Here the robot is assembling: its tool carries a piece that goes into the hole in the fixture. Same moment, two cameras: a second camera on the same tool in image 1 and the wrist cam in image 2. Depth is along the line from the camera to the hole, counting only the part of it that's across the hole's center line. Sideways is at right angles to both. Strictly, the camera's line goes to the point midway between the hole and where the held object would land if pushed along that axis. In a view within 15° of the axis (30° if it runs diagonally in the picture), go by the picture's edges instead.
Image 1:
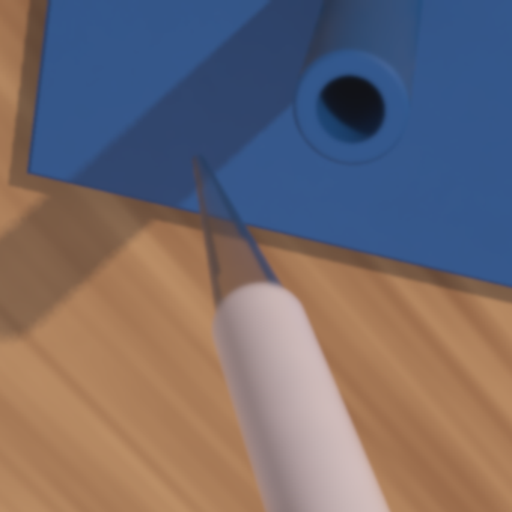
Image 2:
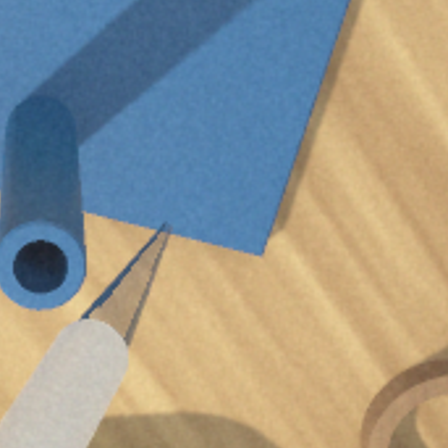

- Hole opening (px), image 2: (40, 267)
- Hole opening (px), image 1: (350, 109)
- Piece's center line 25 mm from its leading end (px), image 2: (126, 296)
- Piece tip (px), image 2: (167, 227)
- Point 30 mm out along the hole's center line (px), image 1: (328, 214)
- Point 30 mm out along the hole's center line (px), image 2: (40, 362)
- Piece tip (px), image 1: (198, 160)
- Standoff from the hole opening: 0.3 mm
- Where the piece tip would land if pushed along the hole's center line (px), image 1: (199, 159)
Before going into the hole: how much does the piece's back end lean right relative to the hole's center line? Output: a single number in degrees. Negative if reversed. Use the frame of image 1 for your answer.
14
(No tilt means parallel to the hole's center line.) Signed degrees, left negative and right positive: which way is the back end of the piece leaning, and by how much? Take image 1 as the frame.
+14°
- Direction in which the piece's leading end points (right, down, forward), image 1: [-0.25, -0.50, 0.83]
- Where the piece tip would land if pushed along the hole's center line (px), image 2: (166, 227)
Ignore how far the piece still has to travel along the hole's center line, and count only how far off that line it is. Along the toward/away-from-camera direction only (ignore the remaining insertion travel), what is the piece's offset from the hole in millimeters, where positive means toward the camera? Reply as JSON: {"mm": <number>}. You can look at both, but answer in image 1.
{"mm": -10.4}
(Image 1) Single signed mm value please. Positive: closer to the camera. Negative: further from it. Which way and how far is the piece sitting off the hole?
-10.4
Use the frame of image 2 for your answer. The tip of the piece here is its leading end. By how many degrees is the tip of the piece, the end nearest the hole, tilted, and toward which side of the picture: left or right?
14° to the right
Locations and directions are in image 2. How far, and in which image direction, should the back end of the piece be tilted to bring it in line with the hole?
14° to the right
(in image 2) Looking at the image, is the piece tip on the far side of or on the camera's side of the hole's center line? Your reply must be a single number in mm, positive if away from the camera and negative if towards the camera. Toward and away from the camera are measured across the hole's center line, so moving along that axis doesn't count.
-3.1
